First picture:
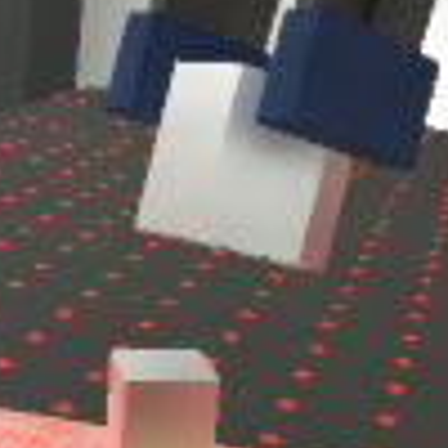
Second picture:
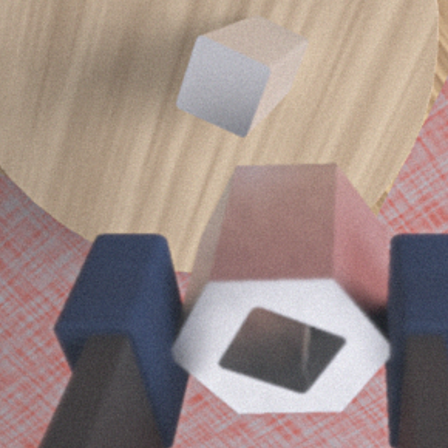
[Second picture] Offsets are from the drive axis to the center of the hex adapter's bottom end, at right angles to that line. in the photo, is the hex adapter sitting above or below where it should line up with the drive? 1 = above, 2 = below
2
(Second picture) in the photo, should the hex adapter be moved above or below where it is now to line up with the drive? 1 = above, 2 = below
1
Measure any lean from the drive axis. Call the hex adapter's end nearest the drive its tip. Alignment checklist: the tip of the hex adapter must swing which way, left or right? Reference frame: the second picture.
right
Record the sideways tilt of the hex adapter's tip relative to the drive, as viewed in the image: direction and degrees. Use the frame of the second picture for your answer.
Left, 6°
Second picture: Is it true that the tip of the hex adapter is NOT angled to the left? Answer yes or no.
no
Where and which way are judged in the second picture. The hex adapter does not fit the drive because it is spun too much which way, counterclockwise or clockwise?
clockwise
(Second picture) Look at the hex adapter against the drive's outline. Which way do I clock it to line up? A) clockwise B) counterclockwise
B
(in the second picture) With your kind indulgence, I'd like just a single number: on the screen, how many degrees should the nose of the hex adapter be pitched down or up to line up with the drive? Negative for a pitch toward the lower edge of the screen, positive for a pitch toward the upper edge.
-16°
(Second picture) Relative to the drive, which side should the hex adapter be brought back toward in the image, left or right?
Left
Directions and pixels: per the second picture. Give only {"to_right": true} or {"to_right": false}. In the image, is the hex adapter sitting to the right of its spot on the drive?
{"to_right": true}
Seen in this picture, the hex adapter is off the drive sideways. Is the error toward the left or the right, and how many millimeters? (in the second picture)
Toward the right, 13 mm
